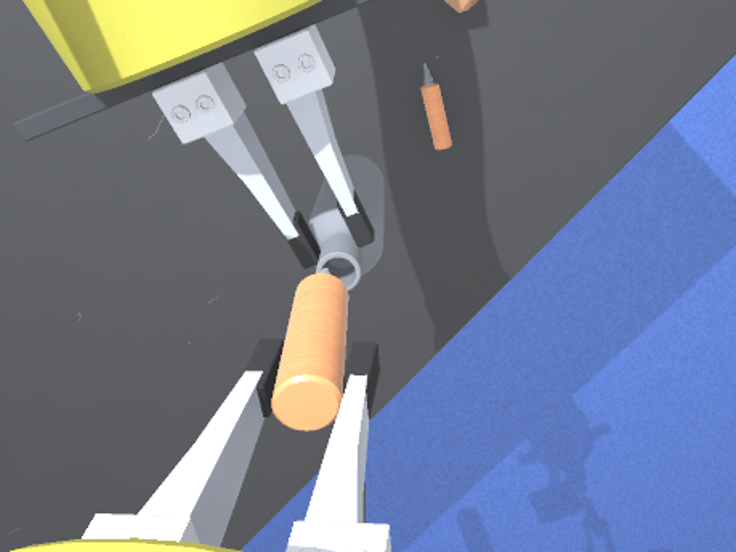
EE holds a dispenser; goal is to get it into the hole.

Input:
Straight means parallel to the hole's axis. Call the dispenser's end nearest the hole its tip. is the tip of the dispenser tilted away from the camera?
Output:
no
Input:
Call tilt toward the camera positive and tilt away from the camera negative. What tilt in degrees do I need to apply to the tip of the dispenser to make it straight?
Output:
-2°
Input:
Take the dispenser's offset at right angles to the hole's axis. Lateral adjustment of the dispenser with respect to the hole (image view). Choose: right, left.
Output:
Right
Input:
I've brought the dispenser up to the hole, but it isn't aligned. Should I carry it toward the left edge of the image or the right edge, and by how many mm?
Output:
The right edge, 4.3 mm
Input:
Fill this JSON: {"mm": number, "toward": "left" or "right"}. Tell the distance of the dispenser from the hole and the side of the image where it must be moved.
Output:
{"mm": 4.3, "toward": "right"}
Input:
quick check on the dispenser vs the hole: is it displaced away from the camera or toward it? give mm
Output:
toward the camera, 1.4 mm
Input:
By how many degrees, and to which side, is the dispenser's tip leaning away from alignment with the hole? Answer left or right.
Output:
2 degrees, left
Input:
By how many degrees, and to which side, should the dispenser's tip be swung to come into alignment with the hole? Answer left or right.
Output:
2 degrees, right
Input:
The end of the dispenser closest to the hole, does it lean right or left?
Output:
It leans left.
